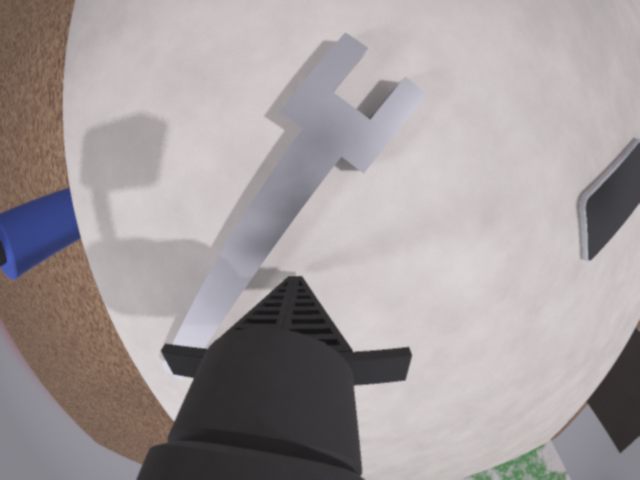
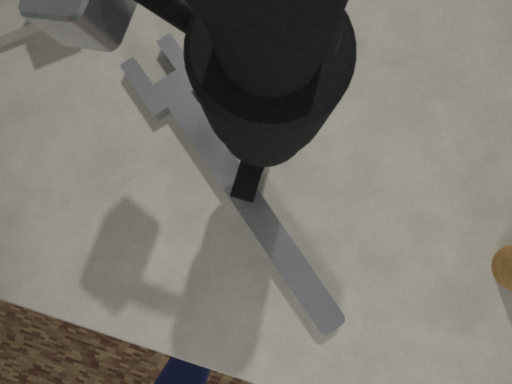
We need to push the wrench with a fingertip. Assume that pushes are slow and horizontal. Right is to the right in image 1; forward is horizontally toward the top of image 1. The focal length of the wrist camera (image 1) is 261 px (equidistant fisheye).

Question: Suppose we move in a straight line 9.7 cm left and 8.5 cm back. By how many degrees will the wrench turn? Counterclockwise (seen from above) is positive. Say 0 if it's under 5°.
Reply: 0
